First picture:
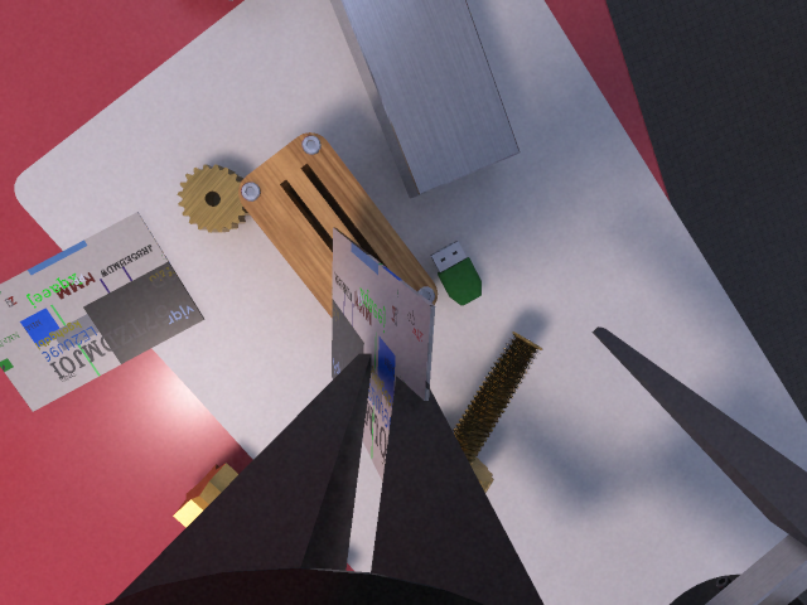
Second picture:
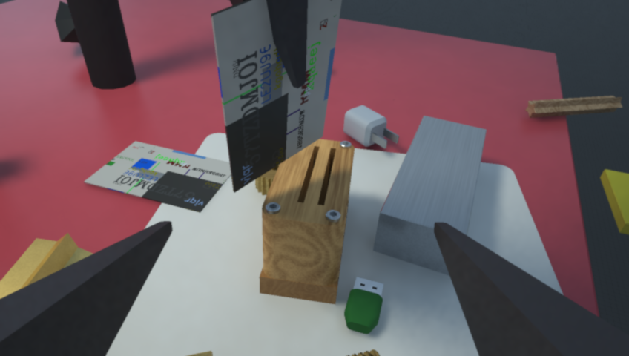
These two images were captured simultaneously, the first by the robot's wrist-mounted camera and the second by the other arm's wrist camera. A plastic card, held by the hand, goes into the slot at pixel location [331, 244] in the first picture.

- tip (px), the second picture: x=280, y=162

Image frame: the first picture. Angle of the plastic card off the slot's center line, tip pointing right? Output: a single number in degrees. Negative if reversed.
-15

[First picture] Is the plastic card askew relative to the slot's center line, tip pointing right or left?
left
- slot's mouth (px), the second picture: x=309, y=171
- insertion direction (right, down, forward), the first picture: [-0.07, -0.09, 0.99]
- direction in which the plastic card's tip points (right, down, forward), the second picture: [-0.08, 0.60, 0.79]

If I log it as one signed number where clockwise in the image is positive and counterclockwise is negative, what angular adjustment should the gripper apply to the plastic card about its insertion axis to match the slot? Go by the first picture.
-38°

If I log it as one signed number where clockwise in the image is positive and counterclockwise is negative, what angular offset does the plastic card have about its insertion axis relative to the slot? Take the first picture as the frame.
38°
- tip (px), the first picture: x=333, y=305

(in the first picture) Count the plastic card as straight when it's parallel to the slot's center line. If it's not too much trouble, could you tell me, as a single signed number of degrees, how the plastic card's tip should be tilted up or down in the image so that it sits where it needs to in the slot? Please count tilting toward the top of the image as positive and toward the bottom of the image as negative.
-12°
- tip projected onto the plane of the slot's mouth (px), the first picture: x=335, y=301
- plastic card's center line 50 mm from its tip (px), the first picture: x=373, y=363
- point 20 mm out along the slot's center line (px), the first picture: x=327, y=243
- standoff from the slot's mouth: 0.0139 m

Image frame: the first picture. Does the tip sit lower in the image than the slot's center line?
yes

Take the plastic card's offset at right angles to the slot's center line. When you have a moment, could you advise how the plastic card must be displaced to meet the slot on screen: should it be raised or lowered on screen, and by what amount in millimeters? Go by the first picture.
Raised, 21.1 mm
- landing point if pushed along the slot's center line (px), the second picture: x=280, y=187
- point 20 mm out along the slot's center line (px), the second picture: x=311, y=137

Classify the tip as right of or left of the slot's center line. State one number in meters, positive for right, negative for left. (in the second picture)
-0.0145
